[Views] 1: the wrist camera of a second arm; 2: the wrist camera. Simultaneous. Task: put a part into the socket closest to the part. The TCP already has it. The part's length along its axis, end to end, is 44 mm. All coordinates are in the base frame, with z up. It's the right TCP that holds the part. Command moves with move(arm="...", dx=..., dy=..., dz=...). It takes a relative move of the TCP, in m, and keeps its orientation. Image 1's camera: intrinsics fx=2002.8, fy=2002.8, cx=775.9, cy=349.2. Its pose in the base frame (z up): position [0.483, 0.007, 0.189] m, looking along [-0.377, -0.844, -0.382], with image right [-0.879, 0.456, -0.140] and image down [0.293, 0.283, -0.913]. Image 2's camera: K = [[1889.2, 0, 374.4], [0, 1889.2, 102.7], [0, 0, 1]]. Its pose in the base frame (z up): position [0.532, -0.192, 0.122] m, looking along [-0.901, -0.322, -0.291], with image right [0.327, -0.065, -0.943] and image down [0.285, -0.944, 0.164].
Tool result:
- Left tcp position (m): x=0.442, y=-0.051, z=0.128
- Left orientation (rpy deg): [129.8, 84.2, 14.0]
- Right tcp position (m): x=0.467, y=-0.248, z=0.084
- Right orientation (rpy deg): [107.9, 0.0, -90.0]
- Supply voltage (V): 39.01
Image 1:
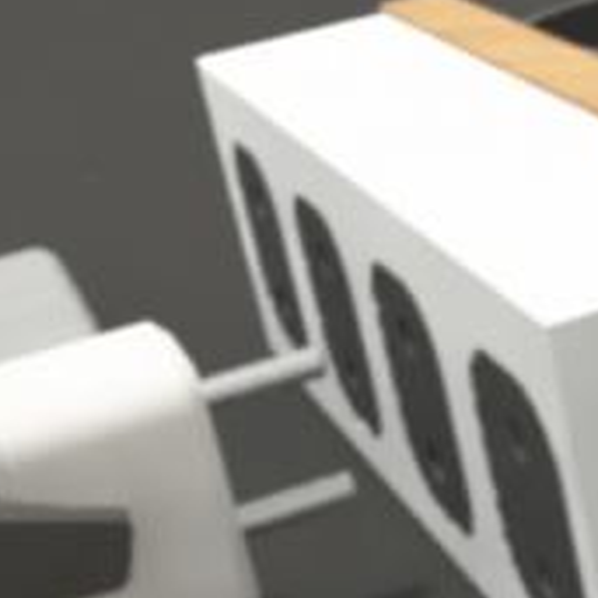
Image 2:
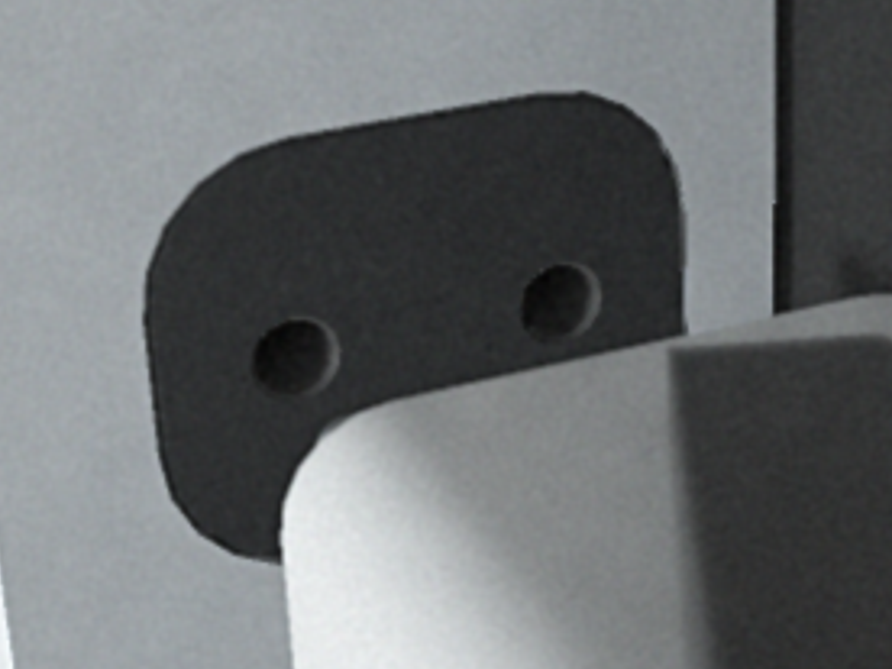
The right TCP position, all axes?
x=0.467, y=-0.248, z=0.084

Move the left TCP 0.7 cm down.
move(arm="left", dx=0.000, dy=0.000, dz=-0.007)
